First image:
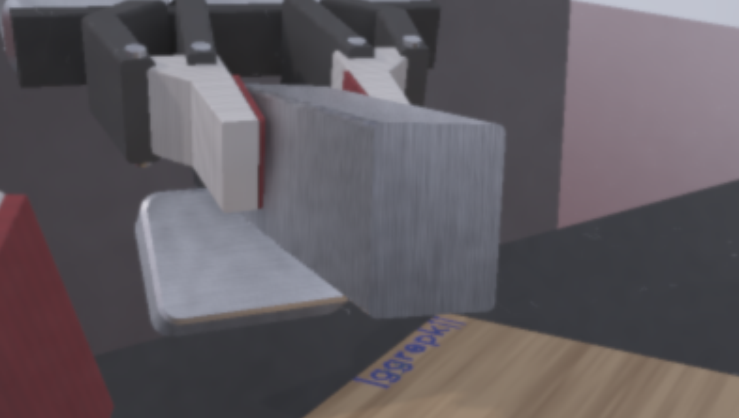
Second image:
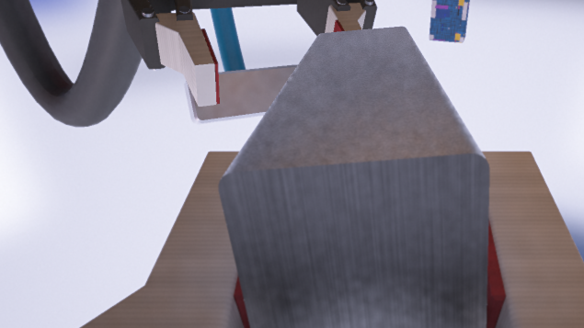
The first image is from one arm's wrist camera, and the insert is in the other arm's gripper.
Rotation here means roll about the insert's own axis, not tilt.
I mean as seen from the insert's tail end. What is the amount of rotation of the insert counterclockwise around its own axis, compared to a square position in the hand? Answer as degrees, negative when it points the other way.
5
